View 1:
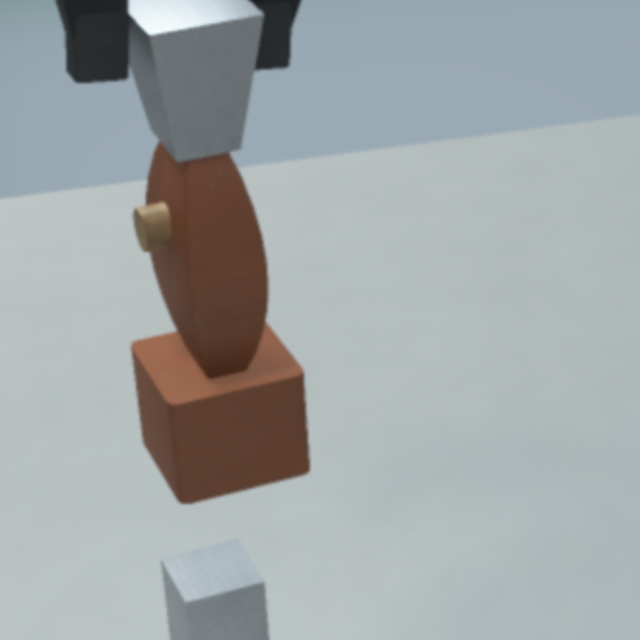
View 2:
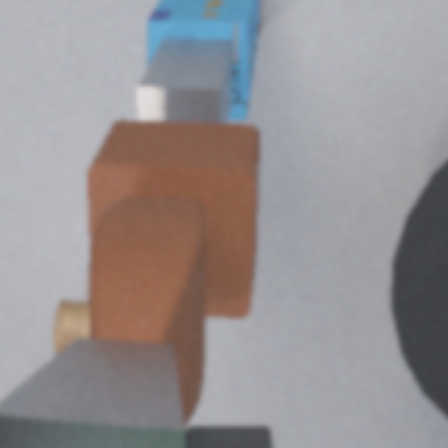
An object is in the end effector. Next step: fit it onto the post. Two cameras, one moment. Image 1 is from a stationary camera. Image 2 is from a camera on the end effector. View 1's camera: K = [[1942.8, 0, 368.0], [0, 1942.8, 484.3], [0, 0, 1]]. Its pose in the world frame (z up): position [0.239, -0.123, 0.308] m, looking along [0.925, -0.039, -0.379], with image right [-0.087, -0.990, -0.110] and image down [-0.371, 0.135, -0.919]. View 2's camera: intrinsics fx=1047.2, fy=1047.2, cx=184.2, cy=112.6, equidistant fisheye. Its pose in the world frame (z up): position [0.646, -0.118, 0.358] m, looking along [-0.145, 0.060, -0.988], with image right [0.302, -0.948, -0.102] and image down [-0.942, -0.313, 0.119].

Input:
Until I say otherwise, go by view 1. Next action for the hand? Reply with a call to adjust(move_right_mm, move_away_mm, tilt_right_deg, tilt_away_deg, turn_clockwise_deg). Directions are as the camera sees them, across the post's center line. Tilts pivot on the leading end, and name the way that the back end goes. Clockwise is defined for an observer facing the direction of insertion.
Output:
adjust(-4.9, 1.4, 0, 0, 0)
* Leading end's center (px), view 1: x=225, y=456
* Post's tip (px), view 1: x=212, y=569
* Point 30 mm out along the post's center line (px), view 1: x=200, y=448
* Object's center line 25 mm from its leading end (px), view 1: x=215, y=347
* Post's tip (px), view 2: x=178, y=127
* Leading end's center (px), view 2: x=185, y=191
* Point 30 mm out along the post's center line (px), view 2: x=160, y=180
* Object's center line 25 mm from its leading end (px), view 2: x=168, y=249
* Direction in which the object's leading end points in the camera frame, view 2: [0.11, -0.31, 0.94]
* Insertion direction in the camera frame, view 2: [0.10, -0.31, 0.94]
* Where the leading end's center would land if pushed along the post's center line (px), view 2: x=198, y=139
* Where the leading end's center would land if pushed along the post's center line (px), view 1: x=235, y=571
